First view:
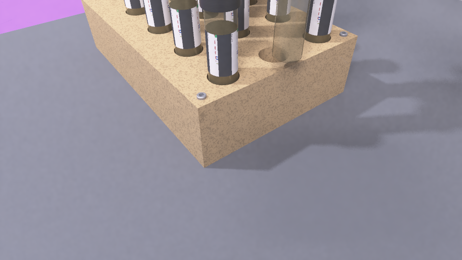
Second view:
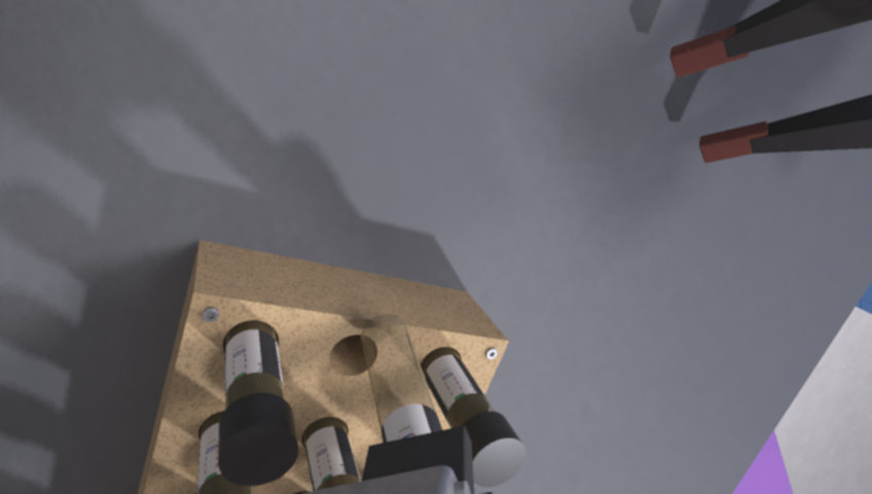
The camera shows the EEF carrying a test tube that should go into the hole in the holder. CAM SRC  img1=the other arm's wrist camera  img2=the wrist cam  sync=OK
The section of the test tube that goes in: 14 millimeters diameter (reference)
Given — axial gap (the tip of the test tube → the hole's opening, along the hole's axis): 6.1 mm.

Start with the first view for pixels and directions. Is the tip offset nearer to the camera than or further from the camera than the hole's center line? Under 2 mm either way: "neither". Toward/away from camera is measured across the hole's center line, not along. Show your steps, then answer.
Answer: The first view: tip at [286, 57], hole at [273, 54]
The second view: tip at [383, 332], hole at [353, 355]
Let g be the gap along the axis, d the offset away from the first view's camera, and s the offset to the right in the first view
s ≈ 6.4 mm
In the first view it looks -0.8 mm out along the axis: 0.87 g + 0.5 d - 0.01 s = -0.8
In the second view it looks 10.7 mm across the axis (right is positive): -0.98 d - 0.19 s = 10.7
Solving: g = 6.1 mm, d = -12.2 mm
Answer: nearer

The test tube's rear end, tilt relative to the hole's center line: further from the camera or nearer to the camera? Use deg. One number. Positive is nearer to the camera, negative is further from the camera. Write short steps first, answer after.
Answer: Tip at [286, 57]
20 mm back along its center line: [291, 14]
If it were straight, that would be at [291, 15]
The difference has a component of 2.0 px further from the camera
At about 0.98 px/mm, that's 2.0 / 0.98 = 2.0 mm
Its rear end leans asin(2.0 / 20) = 6° that way, so its tip points nearer to the camera
Answer: -6

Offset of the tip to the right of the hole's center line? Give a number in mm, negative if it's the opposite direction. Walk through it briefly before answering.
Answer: Tip at [286, 57], hole at [273, 54]
Gap along the axis ≈ 6.1 mm
Pushed straight in, it lands at [285, 68]
Its miss has a component of 13.0 px to the right
Scale that way ≈ 2.03 px/mm
Offset = 13.0 / 2.03 = 6.4 mm
Answer: 6.4
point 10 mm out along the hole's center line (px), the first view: [275, 36]
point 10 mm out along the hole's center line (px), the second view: [360, 374]
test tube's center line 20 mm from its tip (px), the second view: [395, 373]
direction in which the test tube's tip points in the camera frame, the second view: [-0.24, -0.42, 0.87]
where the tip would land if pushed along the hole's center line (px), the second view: [378, 321]
